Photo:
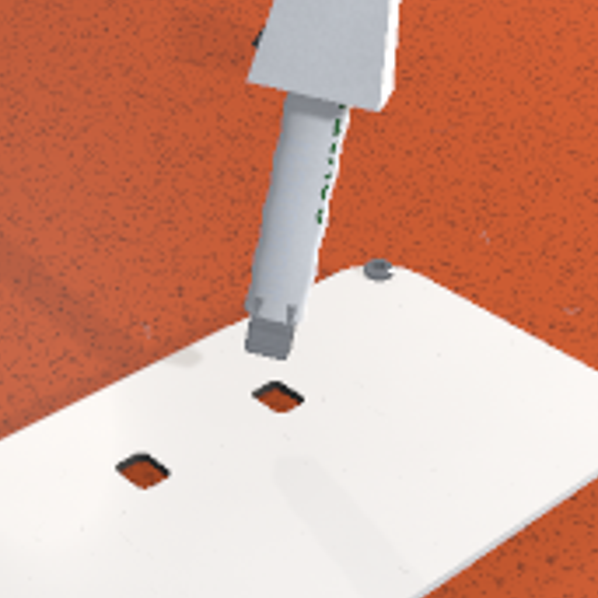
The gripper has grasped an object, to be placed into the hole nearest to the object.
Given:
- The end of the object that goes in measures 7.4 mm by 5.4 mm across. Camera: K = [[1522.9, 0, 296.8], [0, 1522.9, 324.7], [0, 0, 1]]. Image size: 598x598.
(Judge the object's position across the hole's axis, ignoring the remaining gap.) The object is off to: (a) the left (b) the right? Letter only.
a

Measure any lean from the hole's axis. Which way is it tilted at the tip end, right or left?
left

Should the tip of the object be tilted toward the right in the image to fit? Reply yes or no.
yes

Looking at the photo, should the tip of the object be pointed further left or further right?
It should be pointed further right.

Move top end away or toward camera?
toward

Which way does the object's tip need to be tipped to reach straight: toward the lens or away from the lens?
Away from the lens, by 13°.

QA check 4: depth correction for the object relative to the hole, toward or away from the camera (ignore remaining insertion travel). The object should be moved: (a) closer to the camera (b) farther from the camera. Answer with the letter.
b

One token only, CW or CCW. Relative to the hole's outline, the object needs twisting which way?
CW

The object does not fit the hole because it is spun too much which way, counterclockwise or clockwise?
counterclockwise
